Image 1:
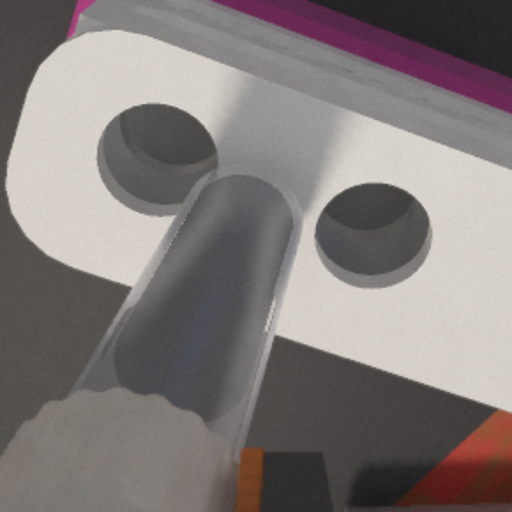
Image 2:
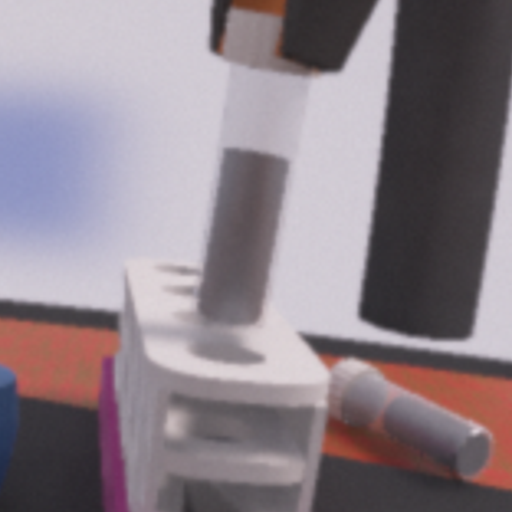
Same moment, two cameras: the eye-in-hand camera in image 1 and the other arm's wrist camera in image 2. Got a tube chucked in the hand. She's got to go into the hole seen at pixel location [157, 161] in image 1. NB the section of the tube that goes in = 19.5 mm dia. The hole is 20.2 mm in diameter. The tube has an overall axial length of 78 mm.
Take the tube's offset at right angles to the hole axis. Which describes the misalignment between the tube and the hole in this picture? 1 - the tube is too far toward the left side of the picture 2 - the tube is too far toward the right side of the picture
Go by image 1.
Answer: 2

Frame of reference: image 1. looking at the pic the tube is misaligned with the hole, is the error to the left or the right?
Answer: to the right

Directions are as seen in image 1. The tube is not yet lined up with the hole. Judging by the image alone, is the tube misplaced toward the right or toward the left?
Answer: Toward the right

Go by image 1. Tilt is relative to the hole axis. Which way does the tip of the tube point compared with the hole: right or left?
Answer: Right

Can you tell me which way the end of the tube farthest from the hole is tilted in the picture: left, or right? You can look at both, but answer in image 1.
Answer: Left

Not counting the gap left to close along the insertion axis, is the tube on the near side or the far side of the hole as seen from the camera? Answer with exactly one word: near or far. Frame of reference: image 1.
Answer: far

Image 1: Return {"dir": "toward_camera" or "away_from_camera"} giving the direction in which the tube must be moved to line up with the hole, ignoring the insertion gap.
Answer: {"dir": "toward_camera"}

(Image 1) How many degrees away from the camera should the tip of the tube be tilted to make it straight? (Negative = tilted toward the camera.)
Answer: 2°

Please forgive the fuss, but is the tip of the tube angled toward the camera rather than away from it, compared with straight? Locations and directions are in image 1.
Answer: Yes
